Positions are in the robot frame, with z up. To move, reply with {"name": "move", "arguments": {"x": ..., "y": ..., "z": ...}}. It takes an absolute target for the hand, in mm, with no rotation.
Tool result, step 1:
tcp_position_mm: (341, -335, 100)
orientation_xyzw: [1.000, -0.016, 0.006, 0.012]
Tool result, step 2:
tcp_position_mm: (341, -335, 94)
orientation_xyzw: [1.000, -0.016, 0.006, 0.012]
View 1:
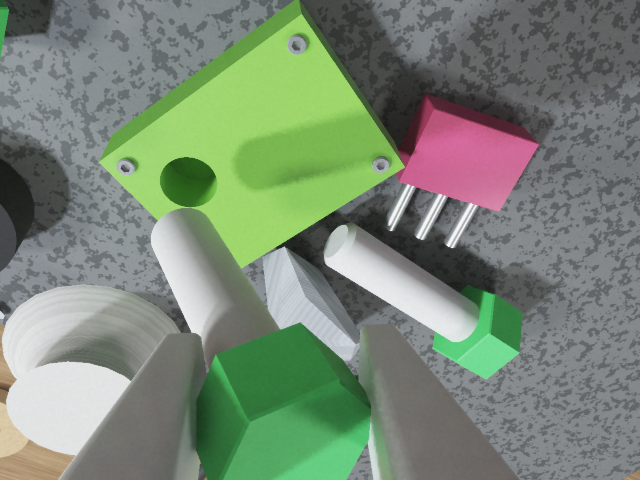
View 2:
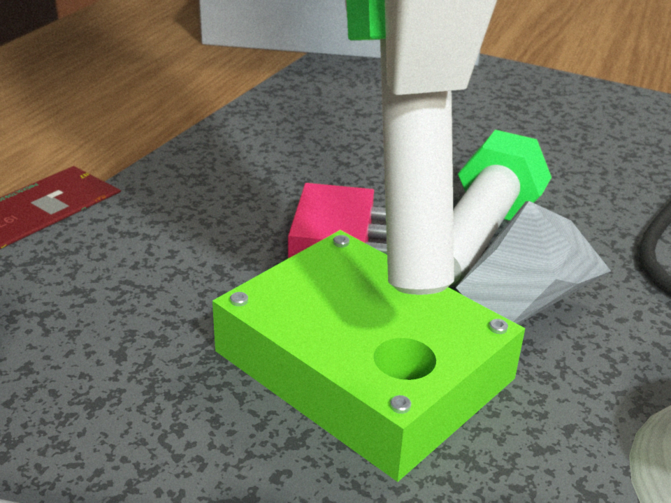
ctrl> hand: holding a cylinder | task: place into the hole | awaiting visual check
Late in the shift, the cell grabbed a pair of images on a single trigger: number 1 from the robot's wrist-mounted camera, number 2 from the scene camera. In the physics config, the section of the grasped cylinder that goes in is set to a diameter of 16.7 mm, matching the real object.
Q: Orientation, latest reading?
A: [1.000, -0.016, 0.006, 0.012]
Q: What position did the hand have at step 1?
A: (341, -335, 100)
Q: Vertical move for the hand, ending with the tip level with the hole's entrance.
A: {"name": "move", "arguments": {"x": 341, "y": -335, "z": 70}}
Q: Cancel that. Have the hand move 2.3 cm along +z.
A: {"name": "move", "arguments": {"x": 341, "y": -335, "z": 117}}
